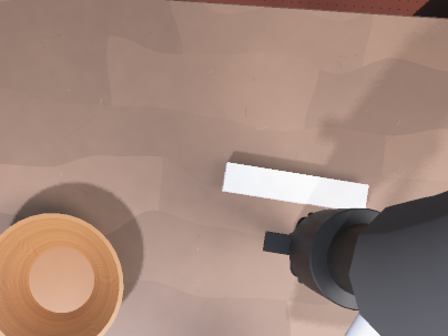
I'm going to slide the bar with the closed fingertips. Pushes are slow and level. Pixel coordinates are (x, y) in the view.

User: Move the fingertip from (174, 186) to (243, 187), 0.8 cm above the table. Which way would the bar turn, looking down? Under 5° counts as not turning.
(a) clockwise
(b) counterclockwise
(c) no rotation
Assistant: c
